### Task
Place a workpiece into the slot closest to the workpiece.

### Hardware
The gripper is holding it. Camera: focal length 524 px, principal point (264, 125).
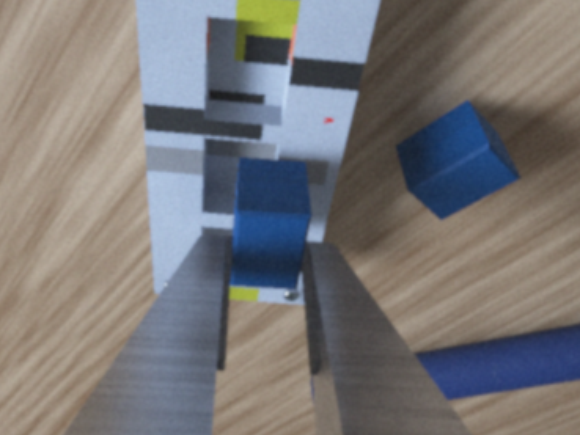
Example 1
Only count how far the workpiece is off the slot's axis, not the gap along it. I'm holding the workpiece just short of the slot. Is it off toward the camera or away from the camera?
It's off away from the camera.
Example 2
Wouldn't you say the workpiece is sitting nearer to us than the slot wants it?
No
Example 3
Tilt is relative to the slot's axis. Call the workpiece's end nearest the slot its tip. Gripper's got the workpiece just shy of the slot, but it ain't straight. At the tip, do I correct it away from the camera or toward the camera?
Toward
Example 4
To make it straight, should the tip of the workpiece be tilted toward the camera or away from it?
The tip should be tilted 4° toward the camera.
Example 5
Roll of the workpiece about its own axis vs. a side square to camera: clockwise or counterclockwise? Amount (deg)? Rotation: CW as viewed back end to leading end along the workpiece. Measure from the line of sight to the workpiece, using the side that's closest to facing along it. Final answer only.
Clockwise, 6°
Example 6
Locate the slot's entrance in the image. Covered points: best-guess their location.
(238, 180)
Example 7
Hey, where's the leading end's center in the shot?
(267, 194)
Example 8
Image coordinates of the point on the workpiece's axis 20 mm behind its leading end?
(268, 253)
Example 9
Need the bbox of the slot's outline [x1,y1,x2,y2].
[201, 137, 279, 218]
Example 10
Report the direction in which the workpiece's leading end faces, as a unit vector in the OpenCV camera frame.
[-0.01, -0.55, 0.83]
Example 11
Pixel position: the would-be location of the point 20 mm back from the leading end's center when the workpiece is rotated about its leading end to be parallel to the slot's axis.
(265, 258)
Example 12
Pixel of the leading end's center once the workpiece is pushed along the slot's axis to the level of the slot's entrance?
(267, 187)
